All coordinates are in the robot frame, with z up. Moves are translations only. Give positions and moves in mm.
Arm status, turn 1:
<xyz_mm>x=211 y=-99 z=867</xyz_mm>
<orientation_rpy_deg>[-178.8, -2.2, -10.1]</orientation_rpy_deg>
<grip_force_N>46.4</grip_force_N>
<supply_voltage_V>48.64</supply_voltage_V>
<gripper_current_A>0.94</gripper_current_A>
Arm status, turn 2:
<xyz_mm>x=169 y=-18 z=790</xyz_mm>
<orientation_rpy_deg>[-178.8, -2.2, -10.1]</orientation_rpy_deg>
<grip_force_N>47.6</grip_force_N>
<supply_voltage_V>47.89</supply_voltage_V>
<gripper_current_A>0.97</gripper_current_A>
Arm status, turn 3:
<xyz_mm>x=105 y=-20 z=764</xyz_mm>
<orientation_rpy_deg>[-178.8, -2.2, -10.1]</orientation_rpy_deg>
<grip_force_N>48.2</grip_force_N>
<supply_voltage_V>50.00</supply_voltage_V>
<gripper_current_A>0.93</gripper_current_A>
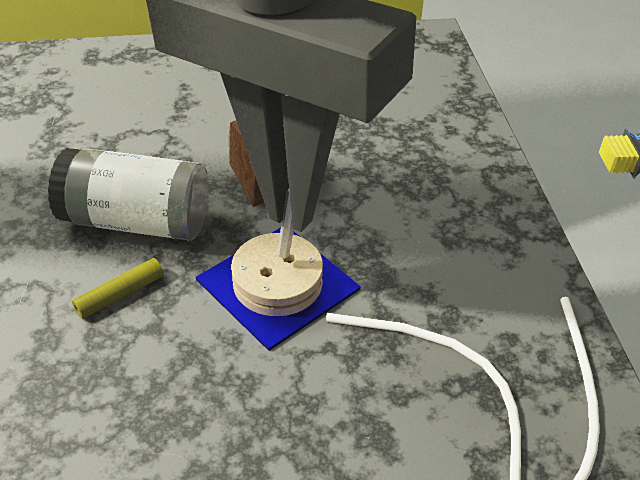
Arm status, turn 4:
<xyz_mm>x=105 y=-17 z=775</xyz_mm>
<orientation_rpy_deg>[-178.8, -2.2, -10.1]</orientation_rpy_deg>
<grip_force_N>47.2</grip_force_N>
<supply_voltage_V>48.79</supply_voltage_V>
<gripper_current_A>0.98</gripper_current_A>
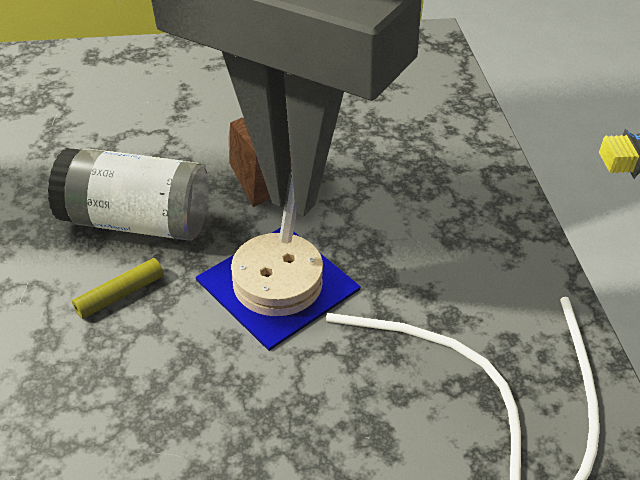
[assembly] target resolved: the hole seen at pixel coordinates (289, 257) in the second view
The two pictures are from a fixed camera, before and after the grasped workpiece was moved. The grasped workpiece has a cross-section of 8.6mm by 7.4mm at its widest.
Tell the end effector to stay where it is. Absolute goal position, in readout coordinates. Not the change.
x=105 y=-17 z=775

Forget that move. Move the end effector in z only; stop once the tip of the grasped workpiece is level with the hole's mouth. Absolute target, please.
x=105 y=-17 z=754
